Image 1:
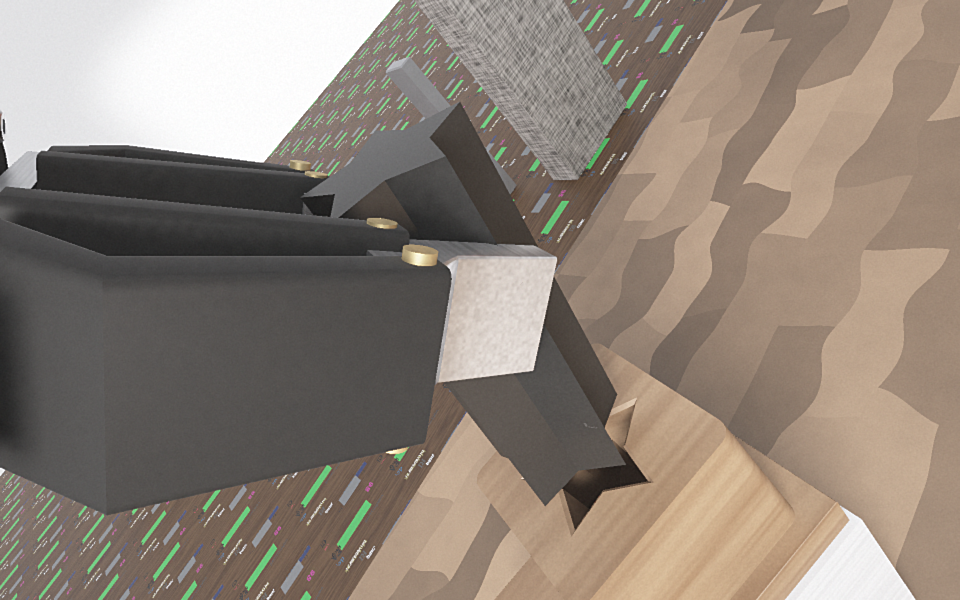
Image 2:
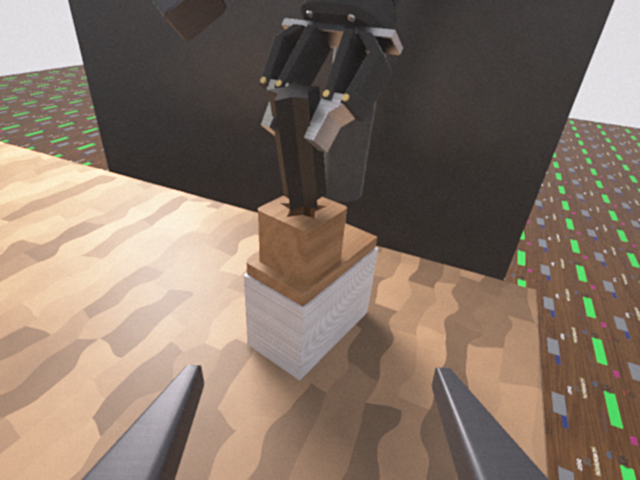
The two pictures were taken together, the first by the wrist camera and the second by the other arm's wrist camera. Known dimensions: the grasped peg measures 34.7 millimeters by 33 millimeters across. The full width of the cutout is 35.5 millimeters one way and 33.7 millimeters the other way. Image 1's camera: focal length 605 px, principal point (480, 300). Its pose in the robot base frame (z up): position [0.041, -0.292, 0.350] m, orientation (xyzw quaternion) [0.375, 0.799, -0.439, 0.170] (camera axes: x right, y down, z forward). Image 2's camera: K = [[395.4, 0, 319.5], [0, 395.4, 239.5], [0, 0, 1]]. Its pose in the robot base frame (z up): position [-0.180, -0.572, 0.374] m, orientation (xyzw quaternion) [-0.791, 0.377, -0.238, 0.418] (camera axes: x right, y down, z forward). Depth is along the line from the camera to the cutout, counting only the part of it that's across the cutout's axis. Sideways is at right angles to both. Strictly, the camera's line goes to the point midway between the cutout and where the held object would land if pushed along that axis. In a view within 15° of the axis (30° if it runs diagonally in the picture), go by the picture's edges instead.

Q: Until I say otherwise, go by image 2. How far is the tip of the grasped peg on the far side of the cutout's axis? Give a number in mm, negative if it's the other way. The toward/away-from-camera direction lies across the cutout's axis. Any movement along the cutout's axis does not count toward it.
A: -0.5
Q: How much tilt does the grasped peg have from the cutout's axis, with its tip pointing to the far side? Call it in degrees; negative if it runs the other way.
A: 8
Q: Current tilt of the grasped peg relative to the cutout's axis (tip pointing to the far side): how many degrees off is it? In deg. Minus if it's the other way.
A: 8
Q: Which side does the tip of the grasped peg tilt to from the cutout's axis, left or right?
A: Right
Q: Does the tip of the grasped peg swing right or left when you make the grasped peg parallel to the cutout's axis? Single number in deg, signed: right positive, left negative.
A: -7
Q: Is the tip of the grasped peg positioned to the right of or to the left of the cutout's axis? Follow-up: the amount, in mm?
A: Right, 1.2 mm
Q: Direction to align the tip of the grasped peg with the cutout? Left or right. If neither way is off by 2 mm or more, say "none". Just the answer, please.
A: none
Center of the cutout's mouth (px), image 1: (586, 457)
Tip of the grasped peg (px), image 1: (565, 440)
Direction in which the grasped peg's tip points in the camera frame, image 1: [0.46, 0.70, 0.55]
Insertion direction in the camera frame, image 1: [0.60, 0.57, 0.56]
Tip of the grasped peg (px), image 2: (305, 199)
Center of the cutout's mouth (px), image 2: (303, 208)
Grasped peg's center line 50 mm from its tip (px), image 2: (298, 141)
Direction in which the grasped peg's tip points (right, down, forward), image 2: [0.07, 0.75, 0.65]
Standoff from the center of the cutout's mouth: 8.6 mm
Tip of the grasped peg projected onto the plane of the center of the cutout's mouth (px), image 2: (304, 208)
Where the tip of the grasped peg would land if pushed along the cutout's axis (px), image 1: (582, 455)
